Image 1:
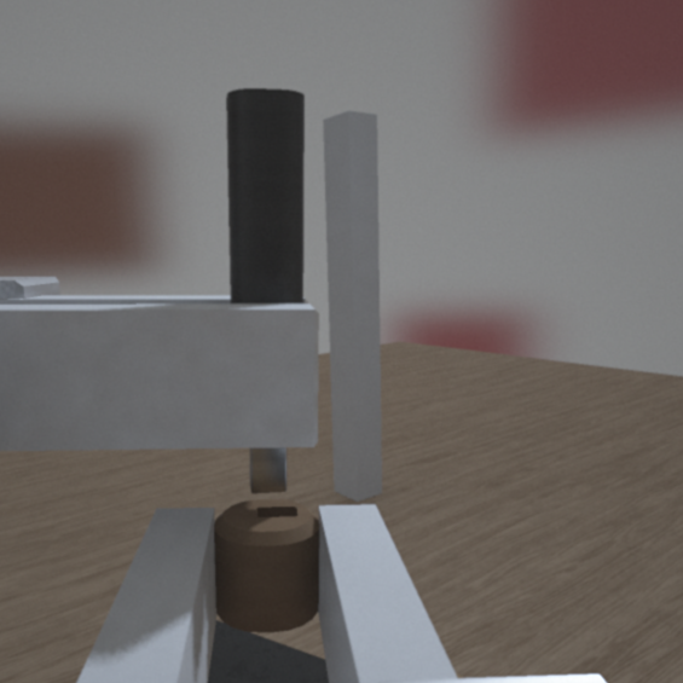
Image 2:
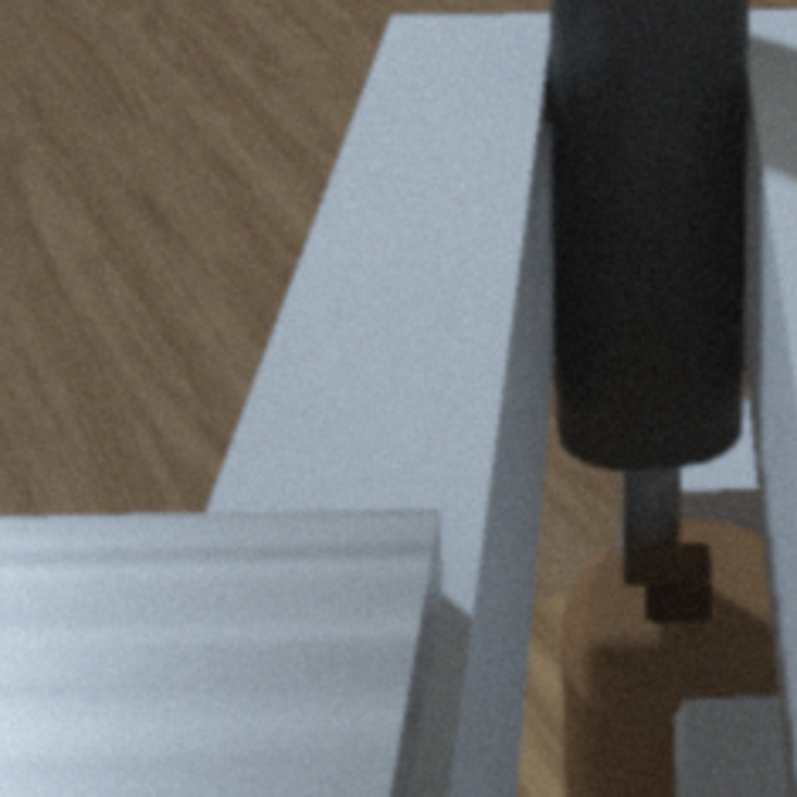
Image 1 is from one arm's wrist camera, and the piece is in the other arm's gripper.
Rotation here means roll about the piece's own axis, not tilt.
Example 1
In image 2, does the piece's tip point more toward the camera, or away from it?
Away
